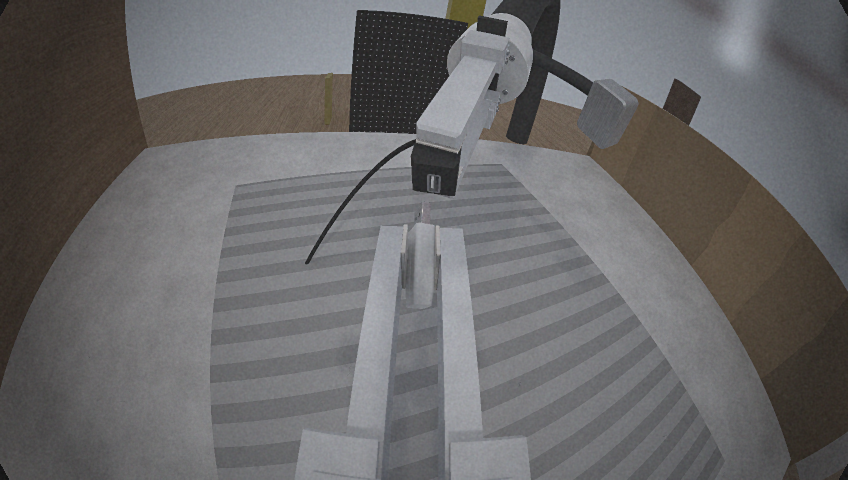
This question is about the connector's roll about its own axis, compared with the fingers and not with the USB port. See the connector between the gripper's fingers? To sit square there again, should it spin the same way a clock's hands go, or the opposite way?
It should spin the opposite way to a clock's hands, by 18.6°.
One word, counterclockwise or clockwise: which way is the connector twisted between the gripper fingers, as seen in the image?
clockwise
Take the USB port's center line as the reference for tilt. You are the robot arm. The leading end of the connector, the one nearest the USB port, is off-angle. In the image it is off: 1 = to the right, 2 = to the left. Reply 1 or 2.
2
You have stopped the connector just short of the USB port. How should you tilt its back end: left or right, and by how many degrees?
Left, 9.9°
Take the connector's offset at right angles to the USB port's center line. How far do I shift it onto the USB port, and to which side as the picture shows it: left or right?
3.0 mm to the right
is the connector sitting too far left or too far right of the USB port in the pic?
too far left
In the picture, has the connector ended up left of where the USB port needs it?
Yes
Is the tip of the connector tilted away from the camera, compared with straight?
No
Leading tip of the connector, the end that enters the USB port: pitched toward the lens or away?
Toward the lens
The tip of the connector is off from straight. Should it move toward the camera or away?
away
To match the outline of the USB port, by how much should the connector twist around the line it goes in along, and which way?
Anticlockwise, 21.2°.
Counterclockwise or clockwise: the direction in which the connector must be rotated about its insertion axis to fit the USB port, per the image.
counterclockwise
